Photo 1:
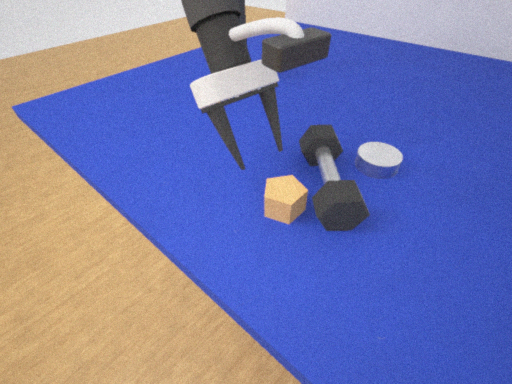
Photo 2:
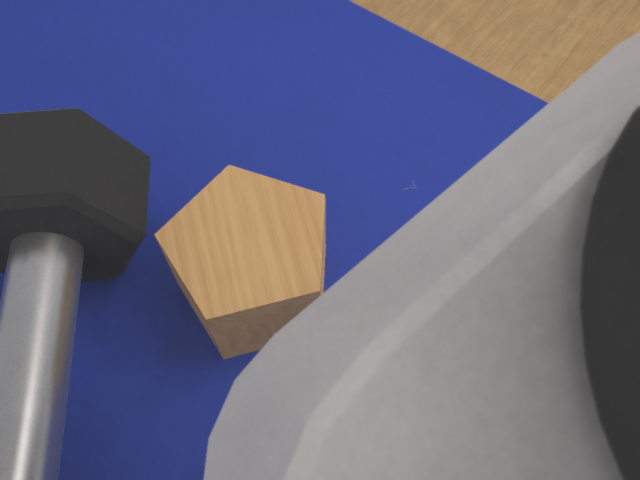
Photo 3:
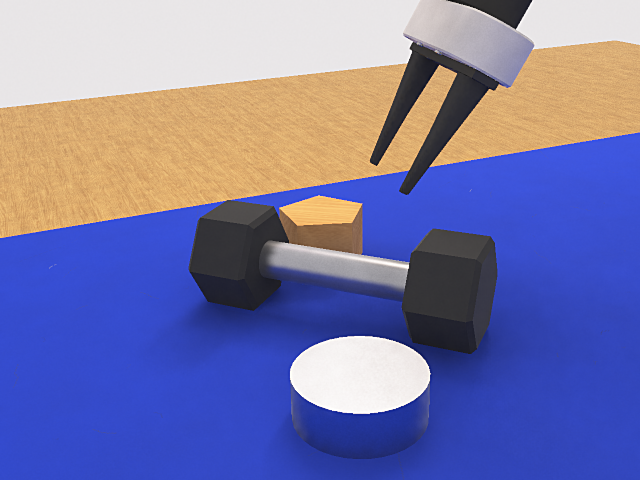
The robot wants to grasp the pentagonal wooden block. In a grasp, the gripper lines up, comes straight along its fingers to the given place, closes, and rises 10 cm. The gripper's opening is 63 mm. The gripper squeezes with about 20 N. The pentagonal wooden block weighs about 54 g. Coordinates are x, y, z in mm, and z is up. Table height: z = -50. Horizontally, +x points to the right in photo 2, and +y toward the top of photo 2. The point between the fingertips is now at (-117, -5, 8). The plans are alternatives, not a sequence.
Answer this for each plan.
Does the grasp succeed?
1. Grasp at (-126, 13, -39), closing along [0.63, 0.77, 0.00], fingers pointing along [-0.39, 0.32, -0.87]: No.
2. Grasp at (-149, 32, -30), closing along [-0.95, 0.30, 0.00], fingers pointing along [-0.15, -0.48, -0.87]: Yes.
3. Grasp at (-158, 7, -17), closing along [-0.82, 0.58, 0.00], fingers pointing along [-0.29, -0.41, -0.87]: No.
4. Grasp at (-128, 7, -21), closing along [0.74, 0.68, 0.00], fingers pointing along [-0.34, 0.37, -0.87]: No.
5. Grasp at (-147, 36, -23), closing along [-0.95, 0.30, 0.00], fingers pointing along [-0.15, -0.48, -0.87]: Yes.
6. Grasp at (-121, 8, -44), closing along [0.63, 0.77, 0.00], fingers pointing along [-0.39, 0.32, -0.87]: No.
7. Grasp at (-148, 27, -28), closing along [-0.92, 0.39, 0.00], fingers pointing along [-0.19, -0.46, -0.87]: Yes.
